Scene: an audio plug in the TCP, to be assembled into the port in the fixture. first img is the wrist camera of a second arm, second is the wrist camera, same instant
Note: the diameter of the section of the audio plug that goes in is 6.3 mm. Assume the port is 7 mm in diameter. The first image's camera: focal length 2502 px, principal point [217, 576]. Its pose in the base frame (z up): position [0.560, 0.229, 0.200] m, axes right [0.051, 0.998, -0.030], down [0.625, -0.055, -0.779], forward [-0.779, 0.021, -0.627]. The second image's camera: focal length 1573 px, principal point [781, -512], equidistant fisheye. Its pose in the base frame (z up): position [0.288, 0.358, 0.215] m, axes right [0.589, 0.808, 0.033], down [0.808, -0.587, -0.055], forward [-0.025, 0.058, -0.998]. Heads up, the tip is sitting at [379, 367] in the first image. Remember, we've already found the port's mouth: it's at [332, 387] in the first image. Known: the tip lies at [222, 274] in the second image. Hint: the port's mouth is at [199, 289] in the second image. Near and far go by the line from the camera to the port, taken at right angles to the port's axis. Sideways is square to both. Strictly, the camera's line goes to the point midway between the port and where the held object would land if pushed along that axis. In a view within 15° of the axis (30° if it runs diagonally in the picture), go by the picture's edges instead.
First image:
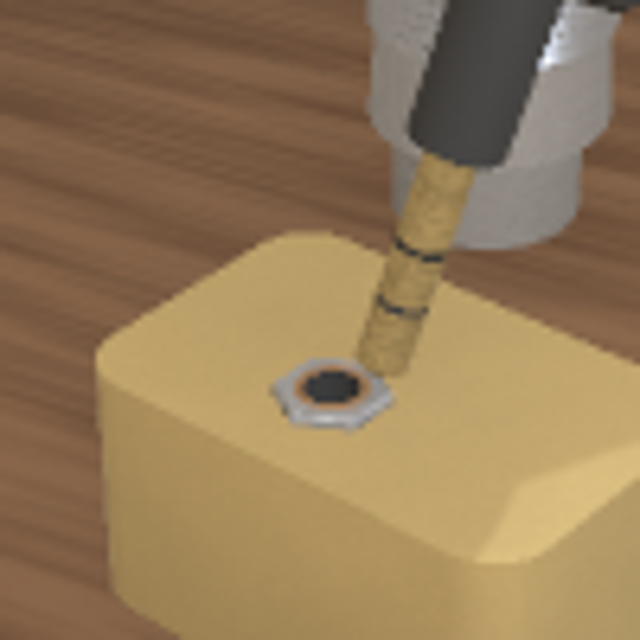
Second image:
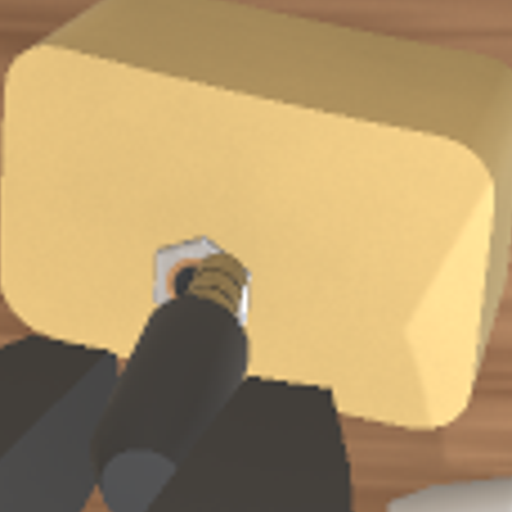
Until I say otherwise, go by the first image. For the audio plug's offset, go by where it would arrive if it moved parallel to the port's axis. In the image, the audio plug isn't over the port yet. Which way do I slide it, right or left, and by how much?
Left, 5.4 mm
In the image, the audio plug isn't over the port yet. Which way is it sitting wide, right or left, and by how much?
Right, 5.4 mm
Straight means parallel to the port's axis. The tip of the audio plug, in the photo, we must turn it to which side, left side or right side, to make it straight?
right
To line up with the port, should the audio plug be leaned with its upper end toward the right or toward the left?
Its upper end should be leaned toward the left.
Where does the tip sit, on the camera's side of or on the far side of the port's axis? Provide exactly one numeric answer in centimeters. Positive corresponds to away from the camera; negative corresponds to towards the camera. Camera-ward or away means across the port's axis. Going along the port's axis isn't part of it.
0.10
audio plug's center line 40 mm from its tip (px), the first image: [485, 58]
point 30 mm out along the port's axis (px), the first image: [332, 159]
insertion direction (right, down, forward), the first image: [0.03, 0.78, 0.63]
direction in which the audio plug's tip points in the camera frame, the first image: [-0.24, 0.77, 0.59]
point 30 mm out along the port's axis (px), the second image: [118, 398]
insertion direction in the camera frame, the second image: [-0.03, 0.05, 1.00]
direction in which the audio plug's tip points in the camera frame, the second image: [-0.25, 0.22, 0.94]
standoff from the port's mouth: 0.22 cm
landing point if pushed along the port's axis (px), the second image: [227, 267]
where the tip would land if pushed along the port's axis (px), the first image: [378, 383]
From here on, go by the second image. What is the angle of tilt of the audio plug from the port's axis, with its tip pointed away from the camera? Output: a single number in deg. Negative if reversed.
15
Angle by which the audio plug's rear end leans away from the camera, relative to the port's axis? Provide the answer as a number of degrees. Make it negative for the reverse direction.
-15
